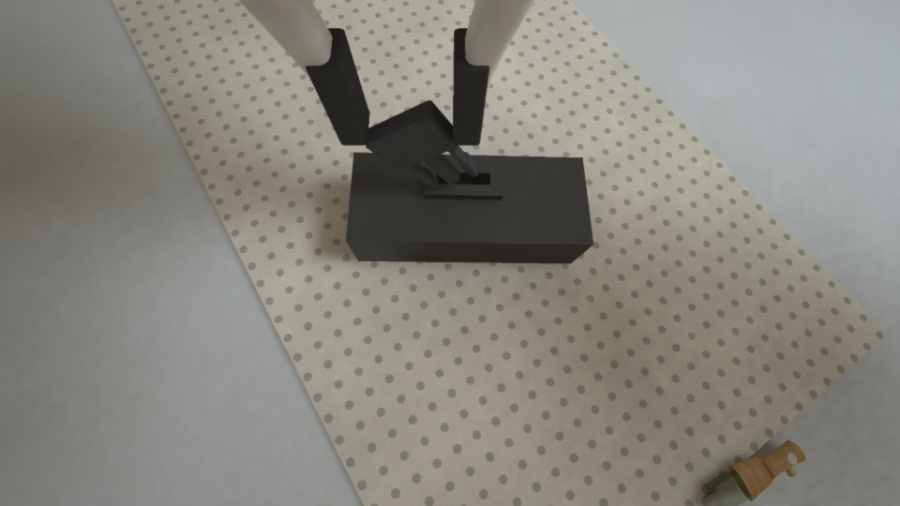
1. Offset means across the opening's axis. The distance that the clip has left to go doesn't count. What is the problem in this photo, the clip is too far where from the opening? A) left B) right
A
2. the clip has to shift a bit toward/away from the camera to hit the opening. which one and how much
away, 3.2 mm
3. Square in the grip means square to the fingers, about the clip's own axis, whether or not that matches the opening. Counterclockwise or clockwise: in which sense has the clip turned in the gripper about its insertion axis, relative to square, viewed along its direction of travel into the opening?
Counterclockwise
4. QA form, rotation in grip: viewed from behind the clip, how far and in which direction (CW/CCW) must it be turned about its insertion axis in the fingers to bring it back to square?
4° CW
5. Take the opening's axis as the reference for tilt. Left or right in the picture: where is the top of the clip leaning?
Left
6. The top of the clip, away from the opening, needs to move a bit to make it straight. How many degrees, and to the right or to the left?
31° to the right
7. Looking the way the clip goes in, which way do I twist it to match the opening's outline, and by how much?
Clockwise, 4°
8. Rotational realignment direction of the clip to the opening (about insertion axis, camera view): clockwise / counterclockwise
clockwise
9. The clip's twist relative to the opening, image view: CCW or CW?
CCW
